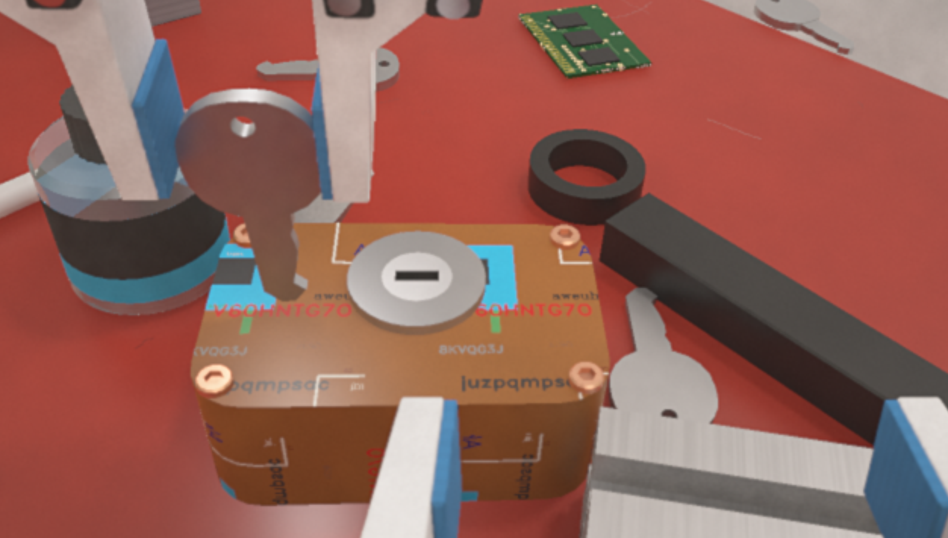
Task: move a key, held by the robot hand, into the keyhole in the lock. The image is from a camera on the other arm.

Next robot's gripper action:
Tilt the key's top 4 degrees right, pivoting on its bottom. Move the key 26.2 mm right and 4.1 mm away from the camera. Then guide it straight in.

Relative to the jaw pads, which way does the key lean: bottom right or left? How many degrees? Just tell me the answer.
4 degrees right
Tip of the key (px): (289, 296)
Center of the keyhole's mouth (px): (417, 276)
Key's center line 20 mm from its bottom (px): (270, 221)
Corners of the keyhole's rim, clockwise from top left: (395, 270), (439, 270), (439, 281), (394, 281)
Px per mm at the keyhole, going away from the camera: 3.2
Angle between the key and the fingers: 7 degrees
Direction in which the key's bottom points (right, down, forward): [0.00, 0.74, 0.67]
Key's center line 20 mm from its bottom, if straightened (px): (278, 220)
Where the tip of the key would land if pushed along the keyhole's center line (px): (290, 300)
